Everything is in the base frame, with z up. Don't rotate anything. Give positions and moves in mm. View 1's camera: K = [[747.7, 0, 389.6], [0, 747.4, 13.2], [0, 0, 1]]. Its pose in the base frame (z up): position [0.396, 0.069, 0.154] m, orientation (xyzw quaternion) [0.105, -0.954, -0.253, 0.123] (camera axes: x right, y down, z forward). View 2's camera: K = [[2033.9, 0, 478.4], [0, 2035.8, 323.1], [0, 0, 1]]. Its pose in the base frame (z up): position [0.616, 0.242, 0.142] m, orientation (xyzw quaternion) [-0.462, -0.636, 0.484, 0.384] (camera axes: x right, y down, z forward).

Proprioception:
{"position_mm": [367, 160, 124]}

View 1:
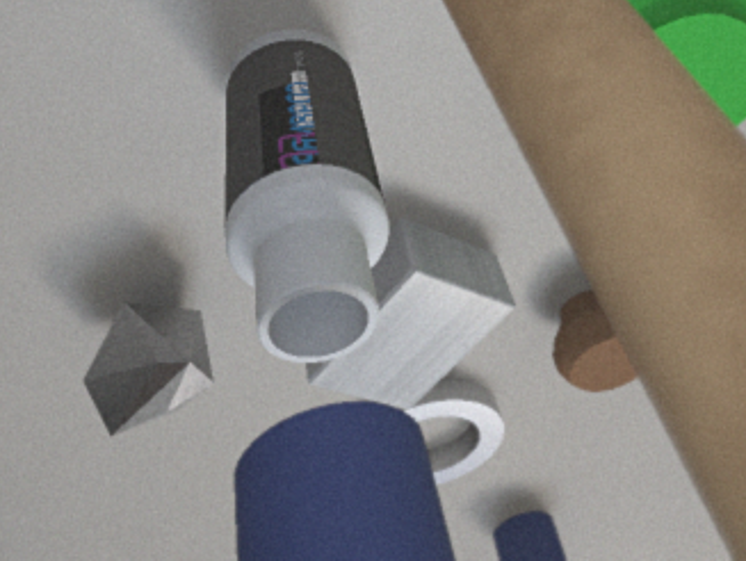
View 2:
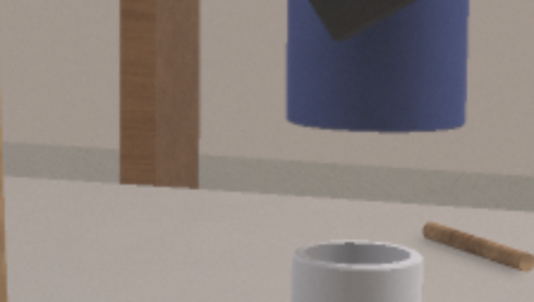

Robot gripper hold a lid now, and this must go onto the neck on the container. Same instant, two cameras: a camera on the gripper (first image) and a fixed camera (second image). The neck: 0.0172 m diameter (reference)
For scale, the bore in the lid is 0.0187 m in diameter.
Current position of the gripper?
[367, 160, 124]
